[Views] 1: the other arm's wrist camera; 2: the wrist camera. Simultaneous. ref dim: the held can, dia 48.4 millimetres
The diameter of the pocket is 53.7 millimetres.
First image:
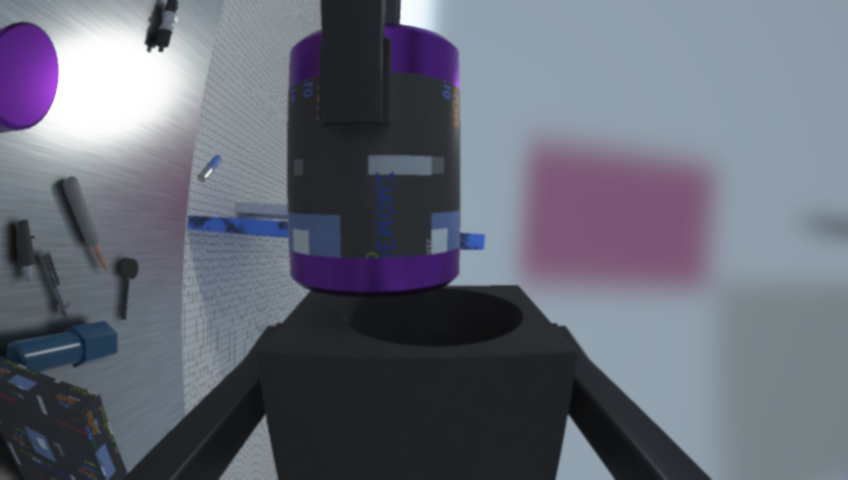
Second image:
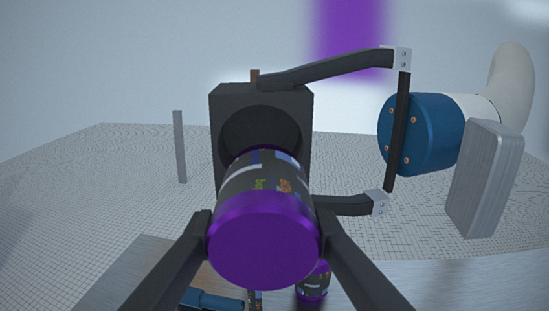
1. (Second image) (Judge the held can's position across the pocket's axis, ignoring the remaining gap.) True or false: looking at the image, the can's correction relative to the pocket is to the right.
False

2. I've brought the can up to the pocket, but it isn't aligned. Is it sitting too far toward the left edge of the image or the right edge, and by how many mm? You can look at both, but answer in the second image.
The right edge, 2.9 mm

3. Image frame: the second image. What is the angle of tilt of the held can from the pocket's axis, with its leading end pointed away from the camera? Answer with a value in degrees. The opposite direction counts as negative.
0

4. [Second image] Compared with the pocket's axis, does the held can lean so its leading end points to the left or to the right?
Right

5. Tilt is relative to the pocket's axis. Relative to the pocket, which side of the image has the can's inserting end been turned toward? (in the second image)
Right

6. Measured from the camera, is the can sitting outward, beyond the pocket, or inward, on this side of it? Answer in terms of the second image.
Outward

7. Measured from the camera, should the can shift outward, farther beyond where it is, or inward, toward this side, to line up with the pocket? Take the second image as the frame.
Inward
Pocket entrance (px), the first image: (433,311)
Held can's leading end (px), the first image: (375,277)
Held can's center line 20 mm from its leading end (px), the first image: (374,208)
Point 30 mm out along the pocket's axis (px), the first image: (434,211)
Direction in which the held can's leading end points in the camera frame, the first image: [0.00, 0.99, 0.11]
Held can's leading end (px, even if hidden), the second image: (265,180)
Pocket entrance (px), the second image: (260,147)
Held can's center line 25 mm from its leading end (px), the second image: (264,202)
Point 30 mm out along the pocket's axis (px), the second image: (260,168)
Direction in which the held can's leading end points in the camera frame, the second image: [0.00, -0.37, 0.93]
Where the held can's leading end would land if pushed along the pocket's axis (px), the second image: (265,172)
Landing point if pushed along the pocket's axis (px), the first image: (375,314)

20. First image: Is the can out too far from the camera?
No

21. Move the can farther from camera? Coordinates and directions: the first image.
Yes
